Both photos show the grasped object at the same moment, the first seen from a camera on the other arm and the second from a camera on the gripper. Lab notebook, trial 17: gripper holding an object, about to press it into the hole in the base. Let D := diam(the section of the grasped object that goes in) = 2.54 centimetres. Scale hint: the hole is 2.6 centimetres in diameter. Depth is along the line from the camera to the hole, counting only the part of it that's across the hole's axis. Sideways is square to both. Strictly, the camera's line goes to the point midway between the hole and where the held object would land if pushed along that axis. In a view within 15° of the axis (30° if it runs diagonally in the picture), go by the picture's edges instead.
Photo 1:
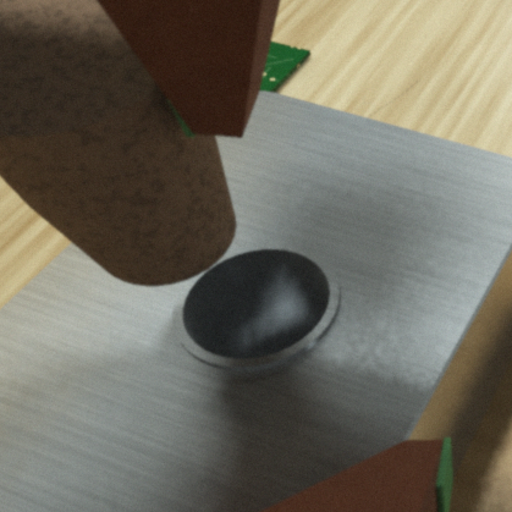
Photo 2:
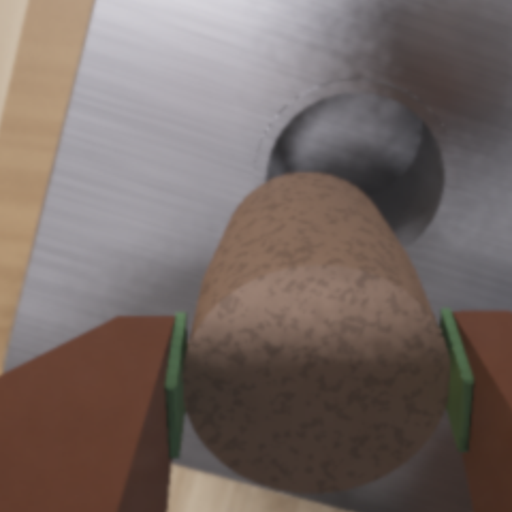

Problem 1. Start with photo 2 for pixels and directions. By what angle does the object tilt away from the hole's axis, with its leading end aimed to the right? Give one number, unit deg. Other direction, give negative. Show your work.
Leading end at [305, 248]
30 mm back along its center line: [316, 377]
If it were straight, that would be at [304, 354]
The difference has a component of 10.1 px to the right
At about 9.92 px/mm, that's 10.1 / 9.92 = 1.0 mm
Its back end leans asin(1.0 / 30) = 2° that way, so its leading end points to the left
So: -2
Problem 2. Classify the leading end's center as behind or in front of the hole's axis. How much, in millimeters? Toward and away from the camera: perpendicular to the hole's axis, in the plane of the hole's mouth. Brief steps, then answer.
Photo 2: leading end at [305, 248], hole at [355, 180]
Photo 1: leading end at [166, 231], hole at [257, 300]
Let g be the gap along the axis, d the offset away from photo 2's camera, and s the offset to the right in photo 2
s ≈ -7.3 mm
In photo 2 it looks 7.7 mm out along the axis: 0.3 g + 0.95 d + 0.08 s = 7.7
In photo 1 it looks 14.7 mm out along the axis: 0.69 g - 0.63 d - 0.36 s = 14.7
Solving: g = 19.8 mm, d = 2.5 mm
So: behind, 2.5 mm
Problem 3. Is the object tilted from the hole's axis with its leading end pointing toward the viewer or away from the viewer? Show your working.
Leading end at [305, 248]
30 mm back along its center line: [316, 377]
If it were straight, that would be at [304, 354]
The difference has a component of 24.5 px away from the viewer
At about 8.93 px/mm, that's 24.5 / 8.93 = 2.7 mm
Its back end leans asin(2.7 / 30) = 5° that way, so its leading end points toward the viewer
So: toward
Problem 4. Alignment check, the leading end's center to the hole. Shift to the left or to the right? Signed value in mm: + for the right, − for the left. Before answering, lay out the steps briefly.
Leading end at [305, 248], hole at [355, 180]
Gap along the axis ≈ 19.8 mm
Pushed straight in, it lands at [306, 200]
Its miss has a component of 50.5 px to the left
Scale that way ≈ 6.88 px/mm
Offset = 50.5 / 6.88 = 7.3 mm
So: 7.3
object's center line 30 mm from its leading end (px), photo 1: [60, 64]
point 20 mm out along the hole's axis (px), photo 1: [217, 219]
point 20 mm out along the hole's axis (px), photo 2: [362, 226]
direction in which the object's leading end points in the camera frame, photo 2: [-0.05, -0.41, 0.91]
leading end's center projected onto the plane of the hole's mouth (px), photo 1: [213, 311]
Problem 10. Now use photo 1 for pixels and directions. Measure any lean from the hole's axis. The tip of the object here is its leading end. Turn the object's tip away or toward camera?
toward
